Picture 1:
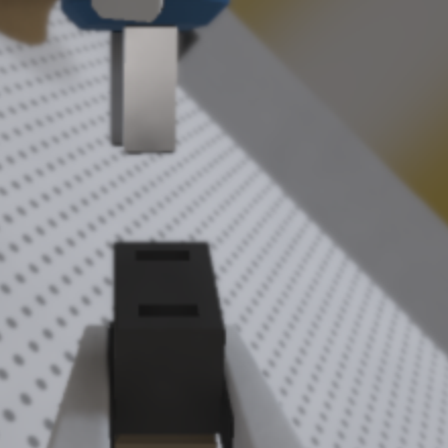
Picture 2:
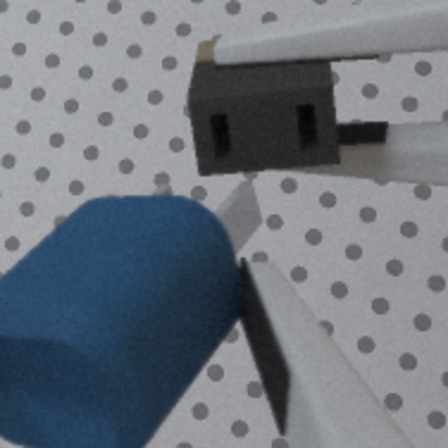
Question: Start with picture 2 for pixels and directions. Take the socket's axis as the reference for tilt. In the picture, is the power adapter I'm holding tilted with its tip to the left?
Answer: No

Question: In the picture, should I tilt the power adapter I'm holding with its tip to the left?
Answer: Yes

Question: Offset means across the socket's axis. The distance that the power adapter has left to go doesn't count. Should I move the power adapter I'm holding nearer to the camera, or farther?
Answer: I should move it nearer.

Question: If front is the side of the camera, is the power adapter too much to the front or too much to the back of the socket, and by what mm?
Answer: Too much to the back, 4.6 mm.

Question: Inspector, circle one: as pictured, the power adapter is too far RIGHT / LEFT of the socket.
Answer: Left

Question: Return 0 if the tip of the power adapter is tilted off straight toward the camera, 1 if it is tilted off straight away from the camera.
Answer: 0

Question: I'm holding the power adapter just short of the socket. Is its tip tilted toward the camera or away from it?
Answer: Toward the camera.

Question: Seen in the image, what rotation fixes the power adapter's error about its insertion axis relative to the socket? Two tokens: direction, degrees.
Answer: clockwise 7

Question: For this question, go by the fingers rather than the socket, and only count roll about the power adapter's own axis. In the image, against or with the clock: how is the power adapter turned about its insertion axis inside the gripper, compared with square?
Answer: against the clock
